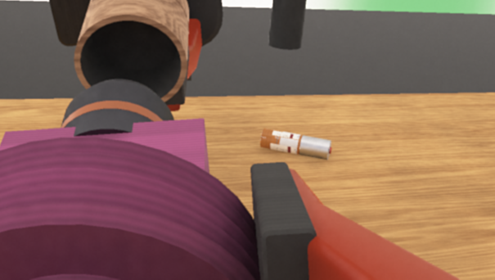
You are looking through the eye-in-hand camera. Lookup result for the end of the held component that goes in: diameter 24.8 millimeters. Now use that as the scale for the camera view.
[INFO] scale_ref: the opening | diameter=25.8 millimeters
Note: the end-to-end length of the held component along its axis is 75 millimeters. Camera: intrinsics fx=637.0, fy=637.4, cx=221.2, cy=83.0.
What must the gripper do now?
It's lined up and straight, so slide it straight in.
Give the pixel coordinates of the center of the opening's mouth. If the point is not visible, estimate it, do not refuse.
(131, 64)
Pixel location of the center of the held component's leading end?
(121, 115)
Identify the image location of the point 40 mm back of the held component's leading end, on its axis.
(99, 253)
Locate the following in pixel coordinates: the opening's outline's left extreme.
(80, 56)
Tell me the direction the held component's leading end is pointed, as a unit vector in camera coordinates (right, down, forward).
[-0.03, -0.57, 0.82]
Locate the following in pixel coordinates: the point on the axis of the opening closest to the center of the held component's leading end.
(122, 115)
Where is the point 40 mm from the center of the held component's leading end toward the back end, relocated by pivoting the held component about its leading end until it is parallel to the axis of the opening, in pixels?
(98, 253)
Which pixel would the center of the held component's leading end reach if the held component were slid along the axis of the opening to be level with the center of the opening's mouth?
(130, 64)
